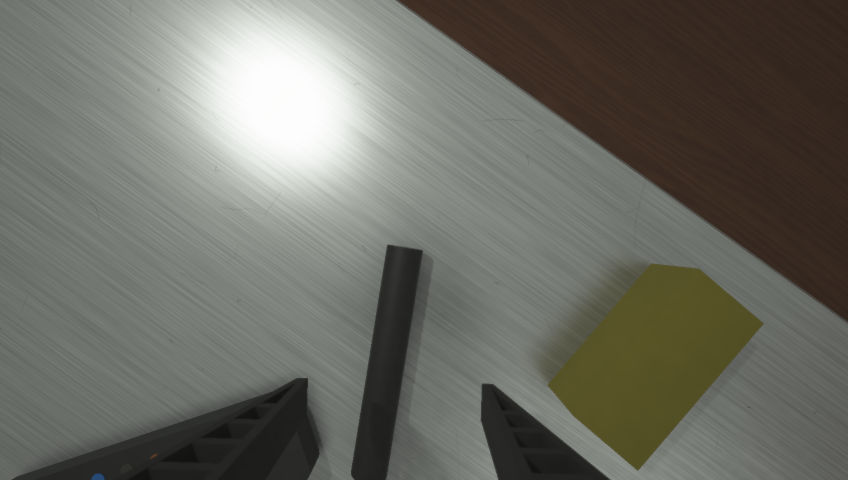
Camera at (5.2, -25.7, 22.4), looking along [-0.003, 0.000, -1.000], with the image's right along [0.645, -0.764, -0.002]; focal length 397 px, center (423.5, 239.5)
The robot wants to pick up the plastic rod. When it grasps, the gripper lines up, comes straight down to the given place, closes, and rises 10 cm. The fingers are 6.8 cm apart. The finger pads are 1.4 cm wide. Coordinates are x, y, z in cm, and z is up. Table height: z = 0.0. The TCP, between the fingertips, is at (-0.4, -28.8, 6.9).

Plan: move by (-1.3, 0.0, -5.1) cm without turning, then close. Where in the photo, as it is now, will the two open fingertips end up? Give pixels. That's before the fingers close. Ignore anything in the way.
(320, 376) and (451, 380)

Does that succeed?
No.
